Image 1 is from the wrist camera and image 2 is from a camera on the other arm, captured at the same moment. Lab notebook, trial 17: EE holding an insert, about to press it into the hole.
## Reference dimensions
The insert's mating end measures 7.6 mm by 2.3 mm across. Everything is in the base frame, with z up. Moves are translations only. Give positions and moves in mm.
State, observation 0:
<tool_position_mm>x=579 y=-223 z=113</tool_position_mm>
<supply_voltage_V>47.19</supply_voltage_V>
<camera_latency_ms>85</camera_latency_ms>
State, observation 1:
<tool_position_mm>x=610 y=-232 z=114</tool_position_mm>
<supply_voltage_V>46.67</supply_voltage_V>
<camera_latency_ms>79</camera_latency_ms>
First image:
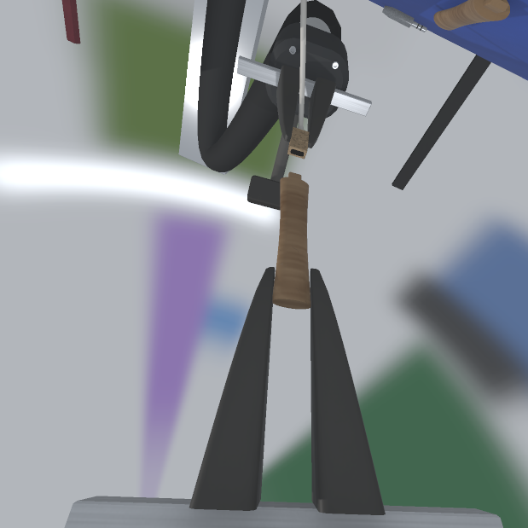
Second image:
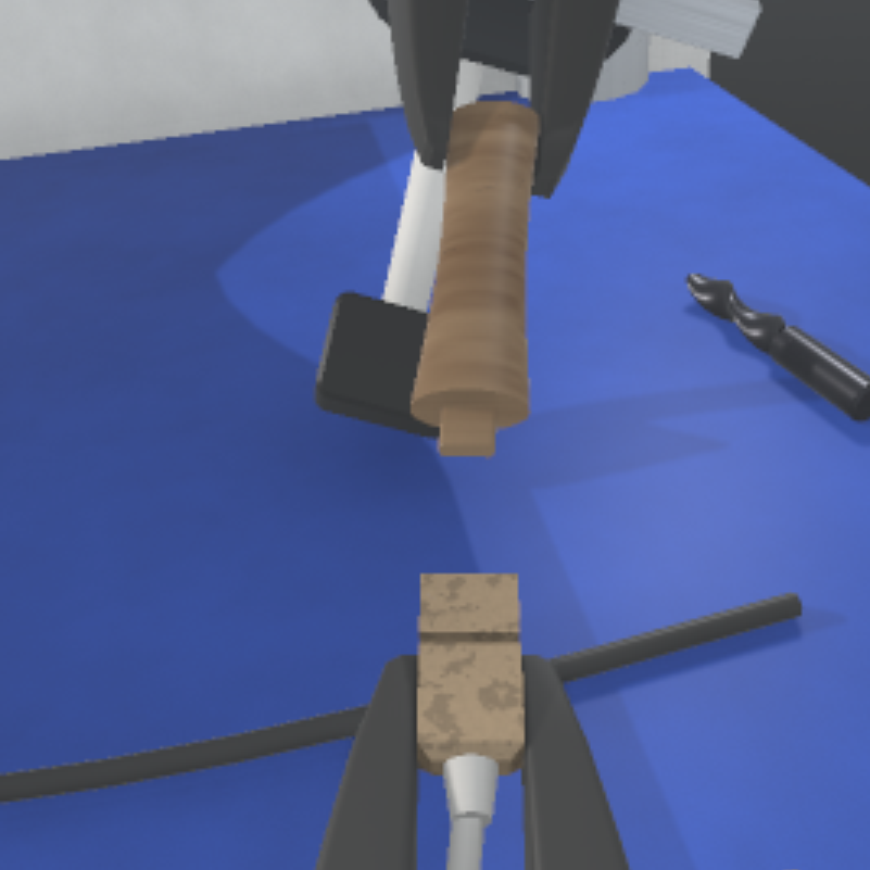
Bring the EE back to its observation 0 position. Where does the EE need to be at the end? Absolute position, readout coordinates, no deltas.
x=579 y=-223 z=113

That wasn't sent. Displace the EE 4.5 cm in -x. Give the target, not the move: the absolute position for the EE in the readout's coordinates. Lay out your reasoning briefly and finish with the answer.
Now at x=610 y=-232 z=114
Move by x=-45 y=0 z=0
x: 610 - 45 = 565
y: -232 + 0 = -232
z: 114 + 0 = 114
Final answer: x=565 y=-232 z=114
